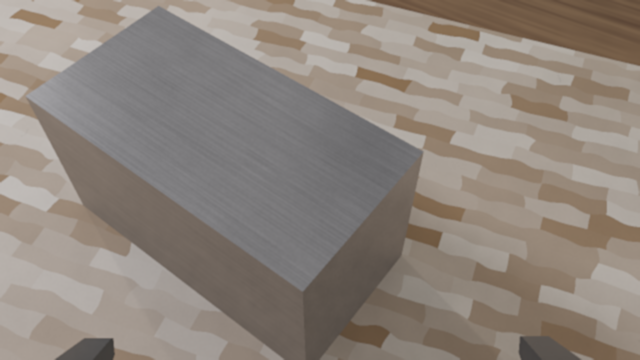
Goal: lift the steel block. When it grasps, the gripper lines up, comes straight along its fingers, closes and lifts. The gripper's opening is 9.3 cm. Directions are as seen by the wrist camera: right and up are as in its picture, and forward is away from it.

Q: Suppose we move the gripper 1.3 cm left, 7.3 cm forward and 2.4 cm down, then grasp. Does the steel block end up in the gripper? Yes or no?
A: No

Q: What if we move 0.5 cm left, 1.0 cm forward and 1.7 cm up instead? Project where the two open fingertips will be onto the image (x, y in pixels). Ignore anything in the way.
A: (107, 264) and (486, 262)

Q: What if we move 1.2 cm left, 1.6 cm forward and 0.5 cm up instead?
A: (87, 309) and (451, 308)

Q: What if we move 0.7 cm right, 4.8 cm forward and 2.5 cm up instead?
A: (188, 221) and (491, 220)

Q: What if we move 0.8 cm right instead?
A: (149, 346) and (554, 344)
